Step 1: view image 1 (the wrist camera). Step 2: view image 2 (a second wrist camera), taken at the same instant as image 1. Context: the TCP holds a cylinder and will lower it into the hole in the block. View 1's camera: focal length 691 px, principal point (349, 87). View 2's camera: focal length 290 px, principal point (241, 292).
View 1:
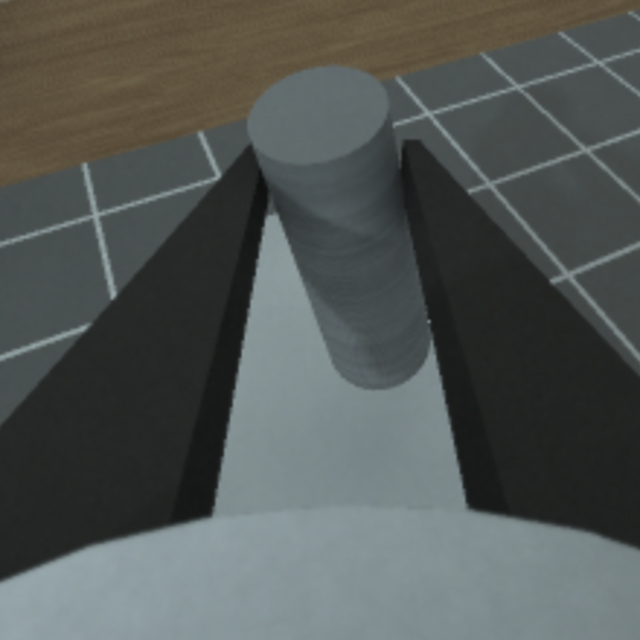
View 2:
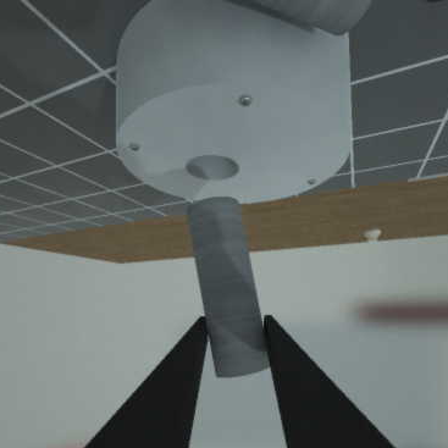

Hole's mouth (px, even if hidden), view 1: (377, 341)
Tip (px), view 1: (379, 340)
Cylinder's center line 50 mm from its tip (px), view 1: (343, 207)
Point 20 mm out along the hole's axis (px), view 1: (378, 299)
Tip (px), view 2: (212, 208)
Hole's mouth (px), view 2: (212, 168)
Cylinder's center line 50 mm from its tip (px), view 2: (232, 312)
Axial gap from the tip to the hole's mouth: 27 mm
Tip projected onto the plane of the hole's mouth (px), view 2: (212, 152)
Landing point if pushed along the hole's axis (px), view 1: (376, 397)
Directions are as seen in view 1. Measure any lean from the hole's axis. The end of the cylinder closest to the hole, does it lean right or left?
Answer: It leans right.
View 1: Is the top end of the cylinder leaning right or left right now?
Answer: Left
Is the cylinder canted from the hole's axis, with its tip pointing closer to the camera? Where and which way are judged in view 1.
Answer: No
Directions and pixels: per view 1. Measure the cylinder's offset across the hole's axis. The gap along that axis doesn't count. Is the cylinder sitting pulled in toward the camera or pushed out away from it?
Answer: Pulled in toward the camera, 17 mm.
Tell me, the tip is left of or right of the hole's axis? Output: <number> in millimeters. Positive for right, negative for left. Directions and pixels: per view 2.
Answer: 0
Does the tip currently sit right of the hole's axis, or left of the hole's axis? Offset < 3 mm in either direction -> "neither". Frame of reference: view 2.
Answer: neither
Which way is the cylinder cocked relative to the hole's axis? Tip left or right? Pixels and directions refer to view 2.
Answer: Left
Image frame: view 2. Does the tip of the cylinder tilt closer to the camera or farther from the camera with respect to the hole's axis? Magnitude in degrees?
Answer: Farther, 3 degrees
